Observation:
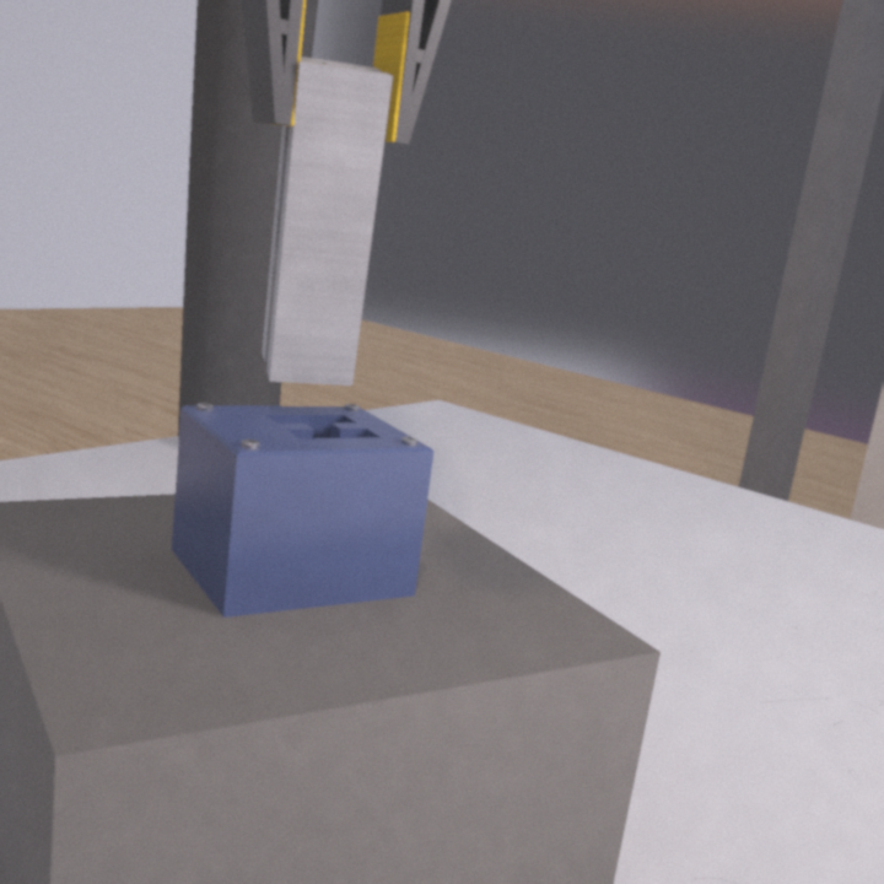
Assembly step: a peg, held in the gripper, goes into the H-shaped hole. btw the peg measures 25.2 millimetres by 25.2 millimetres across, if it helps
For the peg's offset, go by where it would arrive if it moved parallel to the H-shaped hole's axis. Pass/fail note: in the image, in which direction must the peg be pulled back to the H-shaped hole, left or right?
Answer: Right

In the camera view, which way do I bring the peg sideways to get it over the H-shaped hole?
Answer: To the right

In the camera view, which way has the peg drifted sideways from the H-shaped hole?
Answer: To the left

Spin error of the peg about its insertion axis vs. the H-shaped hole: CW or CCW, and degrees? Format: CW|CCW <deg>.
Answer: CW 15

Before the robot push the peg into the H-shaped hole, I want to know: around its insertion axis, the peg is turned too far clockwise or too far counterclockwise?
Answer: Too far clockwise

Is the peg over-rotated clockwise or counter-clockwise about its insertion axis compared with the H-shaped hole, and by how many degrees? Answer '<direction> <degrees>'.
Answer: clockwise 15

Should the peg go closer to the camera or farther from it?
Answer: Closer

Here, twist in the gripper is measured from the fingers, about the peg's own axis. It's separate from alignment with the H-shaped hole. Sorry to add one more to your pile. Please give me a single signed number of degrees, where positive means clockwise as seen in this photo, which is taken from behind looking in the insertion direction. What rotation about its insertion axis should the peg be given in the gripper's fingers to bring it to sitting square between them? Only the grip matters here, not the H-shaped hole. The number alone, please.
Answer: -14

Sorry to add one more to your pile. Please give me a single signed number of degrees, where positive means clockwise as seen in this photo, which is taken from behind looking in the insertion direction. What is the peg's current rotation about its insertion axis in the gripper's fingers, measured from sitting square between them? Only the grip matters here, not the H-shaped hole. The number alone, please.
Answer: 14

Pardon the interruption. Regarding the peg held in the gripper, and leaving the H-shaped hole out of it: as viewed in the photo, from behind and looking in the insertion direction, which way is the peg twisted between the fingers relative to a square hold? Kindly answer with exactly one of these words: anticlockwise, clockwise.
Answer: clockwise

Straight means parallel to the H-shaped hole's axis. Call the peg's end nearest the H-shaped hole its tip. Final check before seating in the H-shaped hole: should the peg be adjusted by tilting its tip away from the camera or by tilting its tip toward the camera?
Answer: It should be adjusted by tilting its tip 9° toward the camera.

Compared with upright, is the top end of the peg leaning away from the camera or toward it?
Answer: toward
